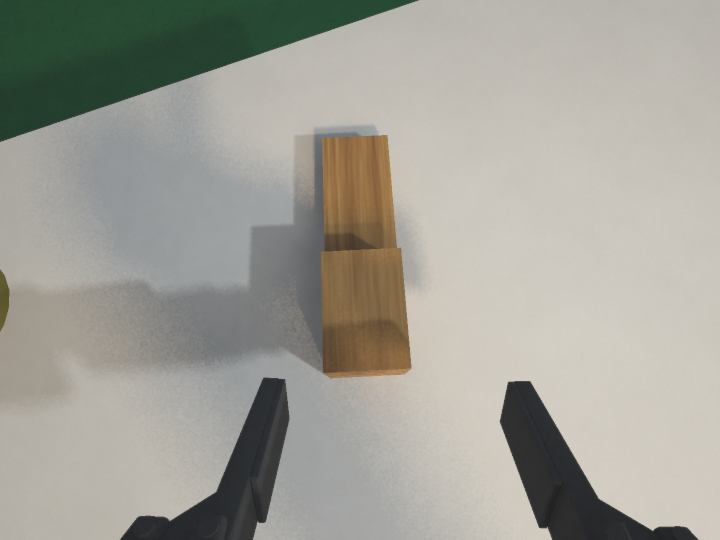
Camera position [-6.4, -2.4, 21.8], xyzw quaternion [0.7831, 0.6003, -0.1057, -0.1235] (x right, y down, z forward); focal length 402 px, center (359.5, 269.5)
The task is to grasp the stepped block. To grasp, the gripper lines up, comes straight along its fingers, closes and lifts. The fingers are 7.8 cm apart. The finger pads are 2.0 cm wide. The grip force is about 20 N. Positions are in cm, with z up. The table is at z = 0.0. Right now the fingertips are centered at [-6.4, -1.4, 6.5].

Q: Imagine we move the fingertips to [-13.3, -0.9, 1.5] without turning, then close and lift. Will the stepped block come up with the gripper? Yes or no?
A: Yes

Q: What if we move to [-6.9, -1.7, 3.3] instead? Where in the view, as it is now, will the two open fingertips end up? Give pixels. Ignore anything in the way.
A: [291, 388] and [468, 391]

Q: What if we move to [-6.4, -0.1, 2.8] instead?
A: [330, 392] and [504, 394]

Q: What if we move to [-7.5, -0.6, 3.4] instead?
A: [312, 369] and [488, 371]
